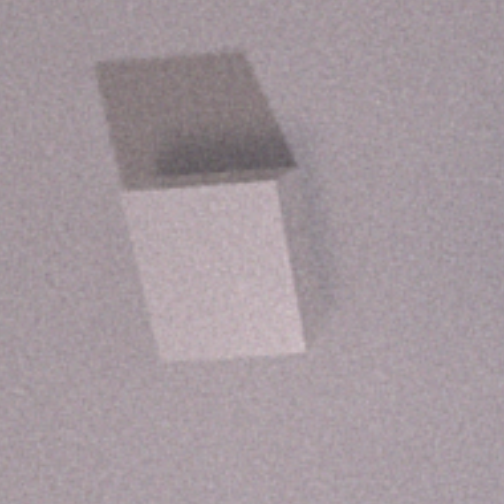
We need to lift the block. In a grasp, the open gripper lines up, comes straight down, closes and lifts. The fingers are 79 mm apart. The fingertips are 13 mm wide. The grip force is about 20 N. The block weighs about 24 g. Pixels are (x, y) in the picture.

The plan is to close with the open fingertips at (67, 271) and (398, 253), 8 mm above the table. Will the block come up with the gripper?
Yes
